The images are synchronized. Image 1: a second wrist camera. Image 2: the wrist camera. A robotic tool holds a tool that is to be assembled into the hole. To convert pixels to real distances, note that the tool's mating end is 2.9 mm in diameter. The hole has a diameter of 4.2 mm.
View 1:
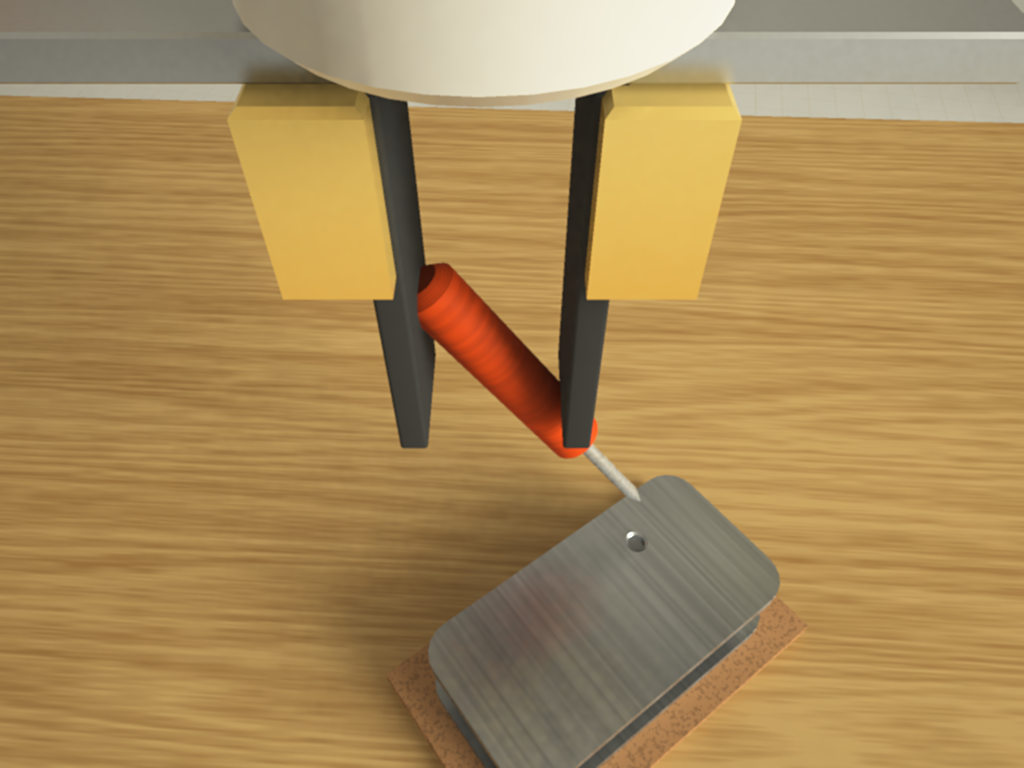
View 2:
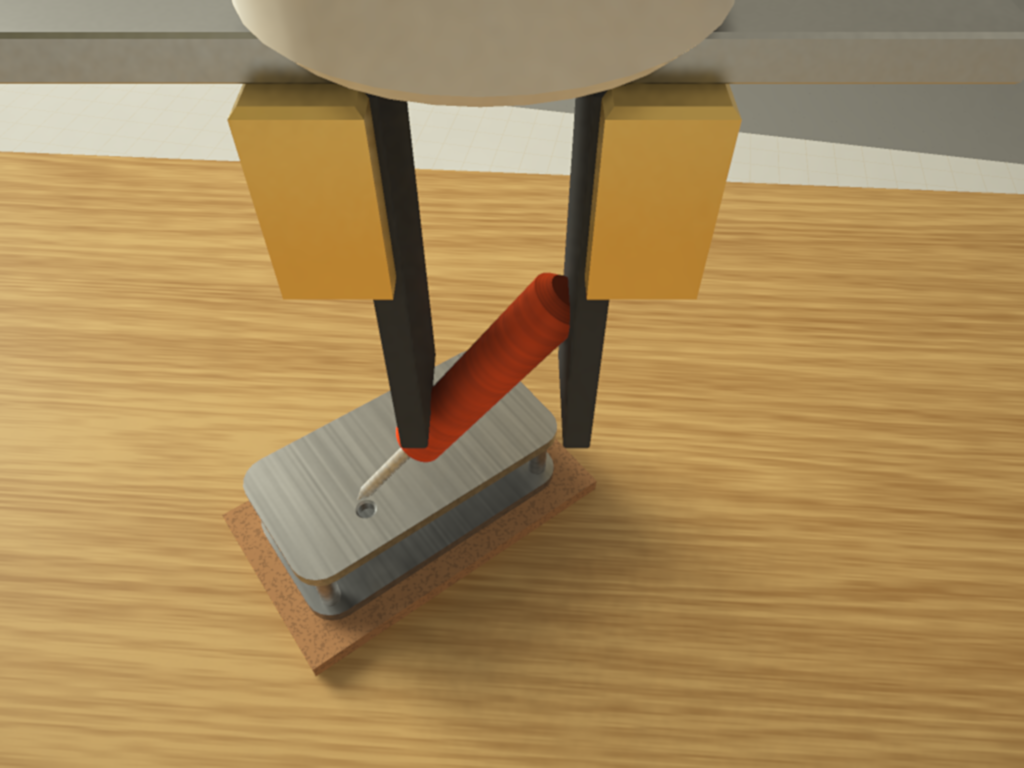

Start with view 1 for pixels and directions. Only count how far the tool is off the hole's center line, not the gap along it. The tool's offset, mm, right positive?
-1.5 mm
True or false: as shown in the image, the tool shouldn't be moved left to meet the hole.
True
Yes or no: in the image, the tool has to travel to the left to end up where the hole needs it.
No
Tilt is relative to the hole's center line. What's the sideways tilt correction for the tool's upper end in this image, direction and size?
Right, 32°
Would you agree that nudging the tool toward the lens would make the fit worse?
No
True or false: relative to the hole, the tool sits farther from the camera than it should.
True
